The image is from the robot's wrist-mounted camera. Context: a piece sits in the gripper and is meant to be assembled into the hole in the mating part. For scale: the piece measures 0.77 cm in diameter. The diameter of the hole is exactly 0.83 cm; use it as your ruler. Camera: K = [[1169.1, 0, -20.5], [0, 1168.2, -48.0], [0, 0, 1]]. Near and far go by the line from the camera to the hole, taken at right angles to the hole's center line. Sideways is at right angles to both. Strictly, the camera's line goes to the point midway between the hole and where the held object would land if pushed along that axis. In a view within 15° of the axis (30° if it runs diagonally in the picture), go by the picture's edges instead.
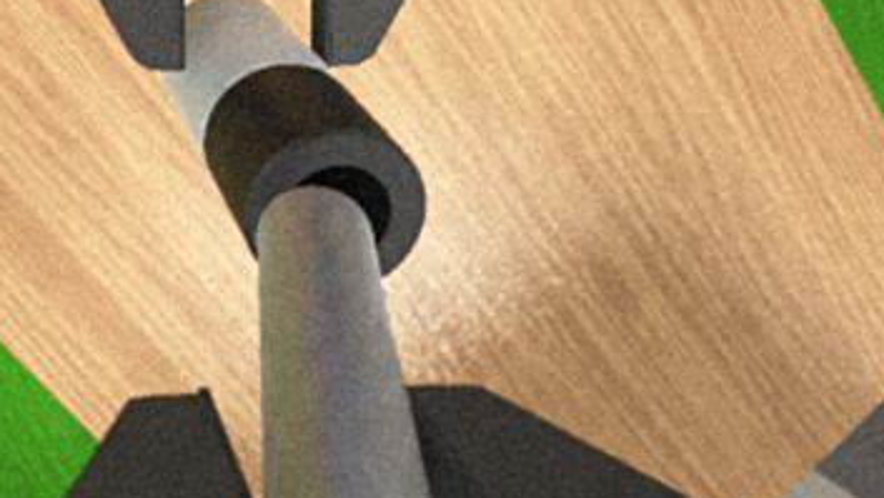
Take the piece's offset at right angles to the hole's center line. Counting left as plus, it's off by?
2.2 mm
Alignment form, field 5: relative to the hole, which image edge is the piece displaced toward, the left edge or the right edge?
Left edge
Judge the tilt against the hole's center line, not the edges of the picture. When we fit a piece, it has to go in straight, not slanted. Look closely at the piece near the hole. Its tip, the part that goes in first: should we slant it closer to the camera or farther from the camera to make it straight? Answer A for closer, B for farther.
A
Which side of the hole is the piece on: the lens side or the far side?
the lens side
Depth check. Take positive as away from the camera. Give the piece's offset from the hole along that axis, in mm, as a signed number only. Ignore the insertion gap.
-3.4
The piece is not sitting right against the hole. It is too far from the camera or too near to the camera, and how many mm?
Too near to the camera, by 3.4 mm.
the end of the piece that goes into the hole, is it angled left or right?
right
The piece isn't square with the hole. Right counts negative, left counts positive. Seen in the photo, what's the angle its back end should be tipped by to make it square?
-12°
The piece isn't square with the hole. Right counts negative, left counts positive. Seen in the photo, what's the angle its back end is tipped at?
12°
